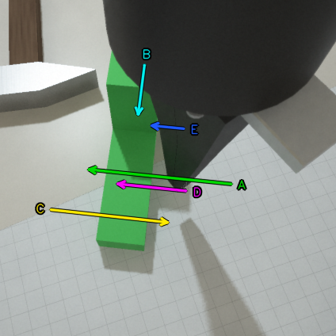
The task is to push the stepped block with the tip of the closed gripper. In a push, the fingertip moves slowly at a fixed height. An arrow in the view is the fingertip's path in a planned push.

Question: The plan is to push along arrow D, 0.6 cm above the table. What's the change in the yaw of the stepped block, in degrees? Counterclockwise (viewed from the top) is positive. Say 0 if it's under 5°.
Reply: -34

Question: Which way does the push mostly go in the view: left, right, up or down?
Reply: left

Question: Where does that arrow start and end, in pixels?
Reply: From (185, 190) to (118, 183)
